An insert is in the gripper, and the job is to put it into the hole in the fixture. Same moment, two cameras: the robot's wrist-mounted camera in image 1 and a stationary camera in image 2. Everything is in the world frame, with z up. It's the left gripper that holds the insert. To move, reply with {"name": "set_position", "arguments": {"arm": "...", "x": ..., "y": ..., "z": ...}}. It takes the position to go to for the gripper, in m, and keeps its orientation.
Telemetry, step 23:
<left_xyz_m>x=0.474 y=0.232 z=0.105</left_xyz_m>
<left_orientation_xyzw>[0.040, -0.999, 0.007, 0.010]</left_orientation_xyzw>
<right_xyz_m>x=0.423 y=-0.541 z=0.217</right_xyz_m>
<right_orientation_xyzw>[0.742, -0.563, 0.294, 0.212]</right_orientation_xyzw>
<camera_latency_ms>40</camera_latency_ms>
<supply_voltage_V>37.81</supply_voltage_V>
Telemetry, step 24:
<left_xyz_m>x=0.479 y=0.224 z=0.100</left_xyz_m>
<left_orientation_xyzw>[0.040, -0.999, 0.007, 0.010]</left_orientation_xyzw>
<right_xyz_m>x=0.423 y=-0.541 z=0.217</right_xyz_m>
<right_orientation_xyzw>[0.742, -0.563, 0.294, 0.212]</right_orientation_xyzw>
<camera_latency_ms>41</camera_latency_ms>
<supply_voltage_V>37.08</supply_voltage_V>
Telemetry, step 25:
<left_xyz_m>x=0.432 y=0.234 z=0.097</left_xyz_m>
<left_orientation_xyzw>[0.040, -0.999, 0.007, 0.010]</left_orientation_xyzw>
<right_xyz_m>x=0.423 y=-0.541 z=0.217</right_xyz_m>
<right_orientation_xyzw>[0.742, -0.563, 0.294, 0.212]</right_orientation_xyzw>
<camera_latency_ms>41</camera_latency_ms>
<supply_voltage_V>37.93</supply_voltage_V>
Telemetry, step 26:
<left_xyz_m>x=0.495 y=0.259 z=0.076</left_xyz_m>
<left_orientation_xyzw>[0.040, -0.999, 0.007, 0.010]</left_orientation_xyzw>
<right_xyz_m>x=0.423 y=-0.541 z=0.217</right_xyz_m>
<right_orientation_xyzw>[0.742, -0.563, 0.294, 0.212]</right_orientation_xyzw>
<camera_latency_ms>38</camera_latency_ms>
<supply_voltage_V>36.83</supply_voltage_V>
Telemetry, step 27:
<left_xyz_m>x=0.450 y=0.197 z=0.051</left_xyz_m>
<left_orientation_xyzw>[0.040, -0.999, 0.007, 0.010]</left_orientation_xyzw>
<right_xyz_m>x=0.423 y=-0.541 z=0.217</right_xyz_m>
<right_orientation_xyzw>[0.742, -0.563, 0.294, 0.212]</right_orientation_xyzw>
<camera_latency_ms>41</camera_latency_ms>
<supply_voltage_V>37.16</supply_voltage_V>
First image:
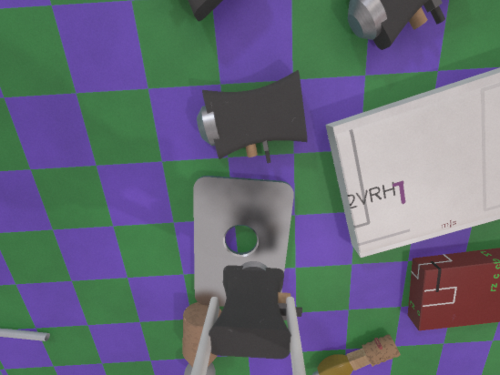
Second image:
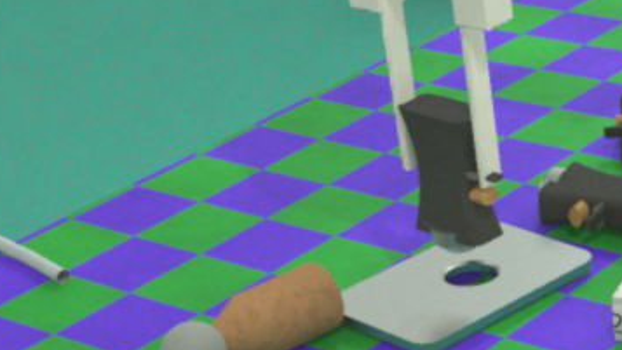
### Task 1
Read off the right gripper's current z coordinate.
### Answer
0.217 m
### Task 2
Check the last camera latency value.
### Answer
41 ms
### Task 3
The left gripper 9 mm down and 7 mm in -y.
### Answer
{"name": "set_position", "arguments": {"arm": "left", "x": 0.450, "y": 0.190, "z": 0.042}}
